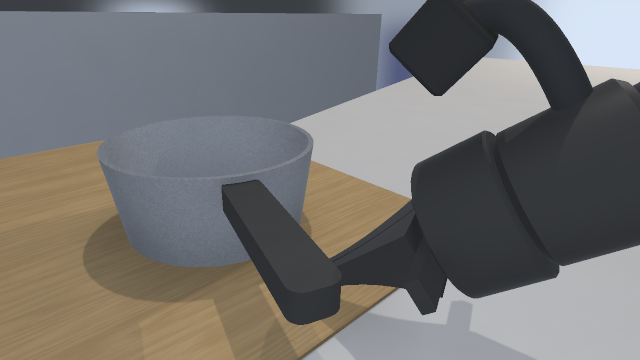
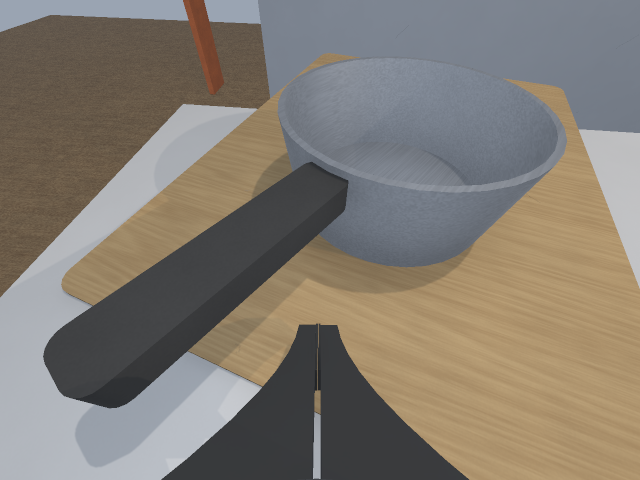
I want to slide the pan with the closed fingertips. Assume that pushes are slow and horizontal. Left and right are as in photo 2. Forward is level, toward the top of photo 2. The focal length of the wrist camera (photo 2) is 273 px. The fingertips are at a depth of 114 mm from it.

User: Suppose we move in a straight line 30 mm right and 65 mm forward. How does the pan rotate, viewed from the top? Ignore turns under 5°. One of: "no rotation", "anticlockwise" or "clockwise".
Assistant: no rotation
